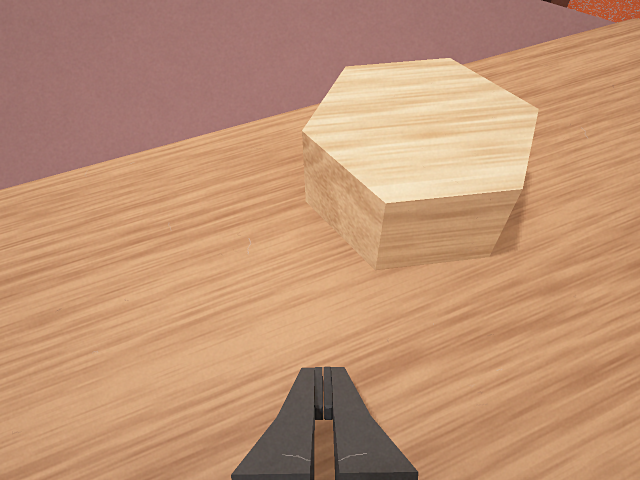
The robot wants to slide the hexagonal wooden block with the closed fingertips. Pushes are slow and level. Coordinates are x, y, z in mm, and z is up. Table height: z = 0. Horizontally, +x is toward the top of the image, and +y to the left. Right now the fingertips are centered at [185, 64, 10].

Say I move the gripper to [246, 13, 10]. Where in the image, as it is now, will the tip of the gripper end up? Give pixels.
[463, 203]

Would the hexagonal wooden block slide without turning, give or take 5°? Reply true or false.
false
